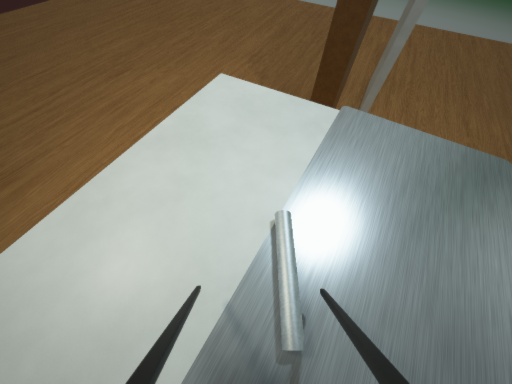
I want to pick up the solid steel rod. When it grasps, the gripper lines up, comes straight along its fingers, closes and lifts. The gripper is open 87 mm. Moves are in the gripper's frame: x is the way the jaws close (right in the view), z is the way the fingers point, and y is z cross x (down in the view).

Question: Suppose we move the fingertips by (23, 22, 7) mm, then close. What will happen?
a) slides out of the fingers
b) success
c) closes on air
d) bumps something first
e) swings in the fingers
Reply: b

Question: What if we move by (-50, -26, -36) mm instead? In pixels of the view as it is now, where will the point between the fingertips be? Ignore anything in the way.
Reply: (175, 270)
